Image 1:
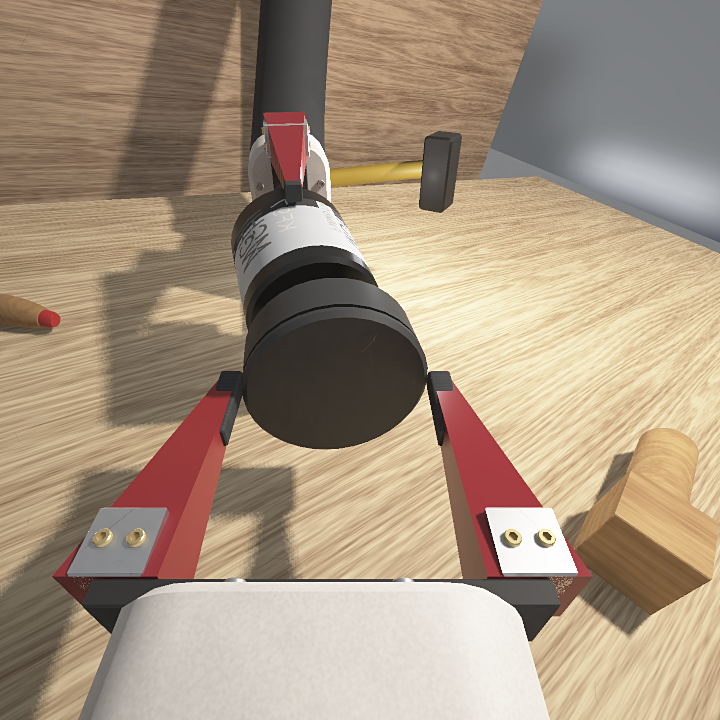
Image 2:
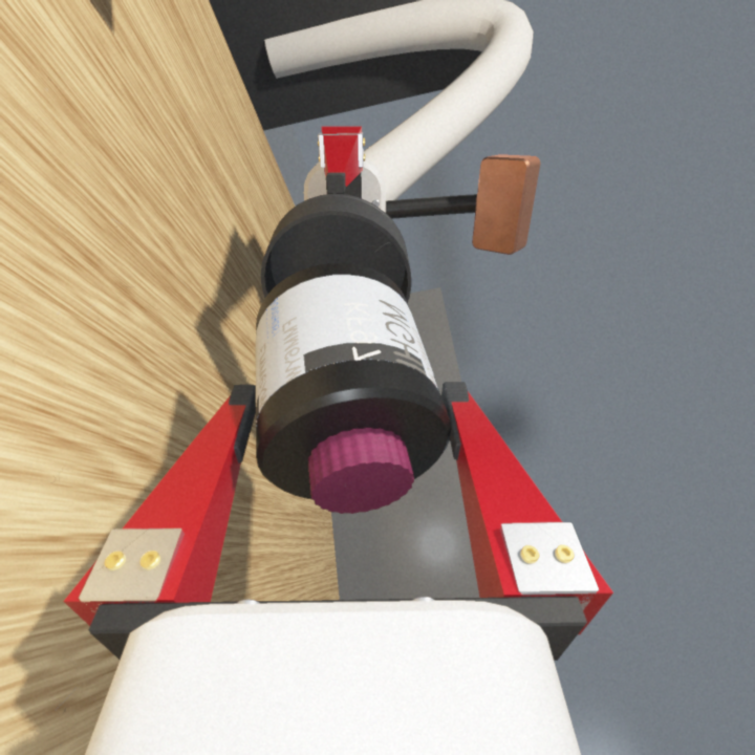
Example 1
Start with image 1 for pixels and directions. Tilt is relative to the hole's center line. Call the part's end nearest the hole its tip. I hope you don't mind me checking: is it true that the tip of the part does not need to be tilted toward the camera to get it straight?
No

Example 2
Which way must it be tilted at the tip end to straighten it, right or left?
left

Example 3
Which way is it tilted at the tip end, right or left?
right

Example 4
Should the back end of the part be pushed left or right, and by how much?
Right, 7°

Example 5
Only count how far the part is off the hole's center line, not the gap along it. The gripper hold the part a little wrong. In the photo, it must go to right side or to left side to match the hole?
Right side
